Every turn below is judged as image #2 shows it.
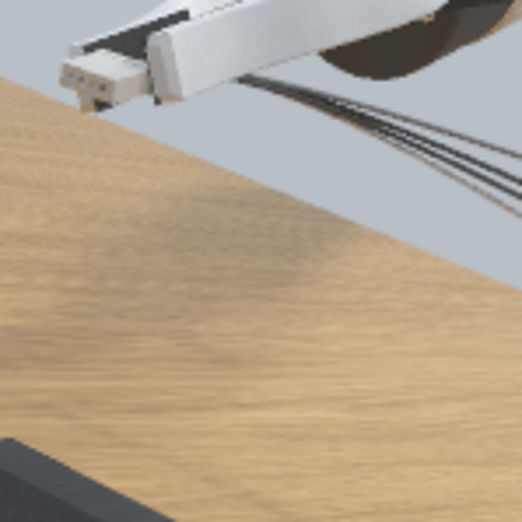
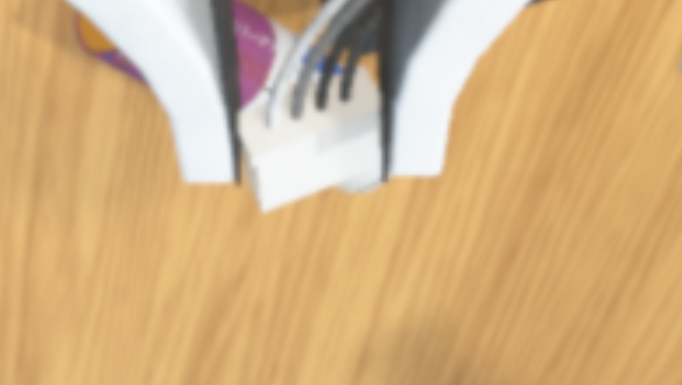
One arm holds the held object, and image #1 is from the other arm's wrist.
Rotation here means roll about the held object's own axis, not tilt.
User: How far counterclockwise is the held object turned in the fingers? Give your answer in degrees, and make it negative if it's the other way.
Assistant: 22
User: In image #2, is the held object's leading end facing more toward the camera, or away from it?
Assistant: Away
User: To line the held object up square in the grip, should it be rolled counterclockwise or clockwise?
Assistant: Clockwise
